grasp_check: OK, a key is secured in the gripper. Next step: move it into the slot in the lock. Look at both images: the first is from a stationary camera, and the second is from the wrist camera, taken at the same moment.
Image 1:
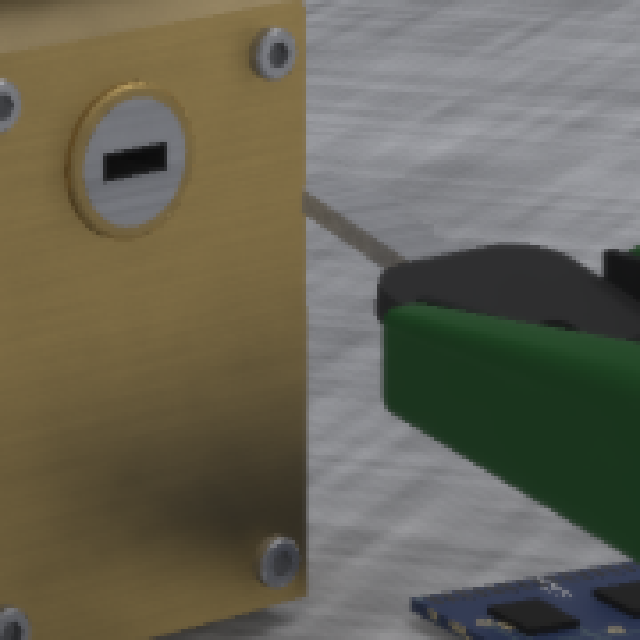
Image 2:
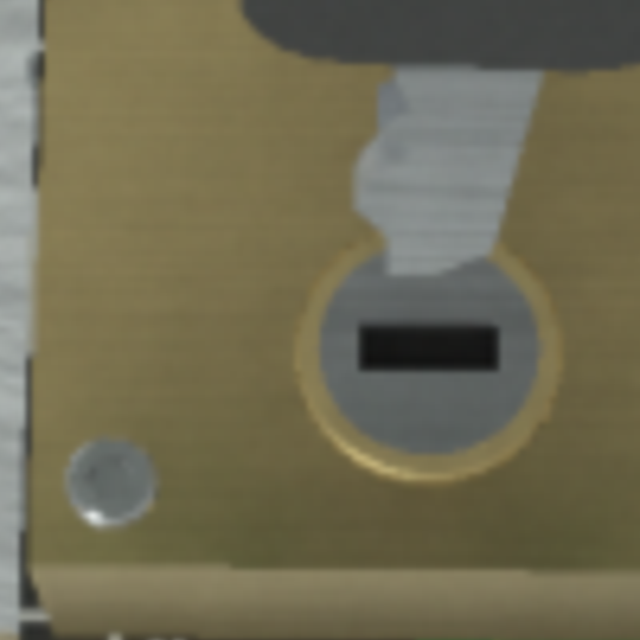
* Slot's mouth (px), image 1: [134, 162]
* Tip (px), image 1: [319, 183]
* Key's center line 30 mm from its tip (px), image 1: [483, 295]
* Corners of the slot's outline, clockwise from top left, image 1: [102, 154], [166, 141], [167, 169], [102, 182]
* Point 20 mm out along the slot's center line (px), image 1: [250, 193]
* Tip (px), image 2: [409, 254]
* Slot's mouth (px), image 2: [429, 347]
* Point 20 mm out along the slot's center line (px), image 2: [440, 260]
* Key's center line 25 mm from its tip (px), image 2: [466, 19]
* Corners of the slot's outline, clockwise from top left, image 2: [359, 323], [498, 325], [499, 372], [359, 370]
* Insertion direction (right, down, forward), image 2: [-0.01, 0.22, 0.97]
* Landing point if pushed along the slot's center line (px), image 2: [396, 382]
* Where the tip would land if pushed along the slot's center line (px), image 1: [149, 138]
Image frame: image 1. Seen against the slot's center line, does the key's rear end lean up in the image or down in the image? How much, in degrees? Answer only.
Down, 13°
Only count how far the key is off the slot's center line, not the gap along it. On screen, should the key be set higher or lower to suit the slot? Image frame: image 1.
lower
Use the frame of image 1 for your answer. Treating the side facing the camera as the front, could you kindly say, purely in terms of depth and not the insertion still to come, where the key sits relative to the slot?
Behind it
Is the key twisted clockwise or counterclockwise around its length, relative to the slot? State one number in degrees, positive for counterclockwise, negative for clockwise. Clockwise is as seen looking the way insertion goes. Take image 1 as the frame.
1
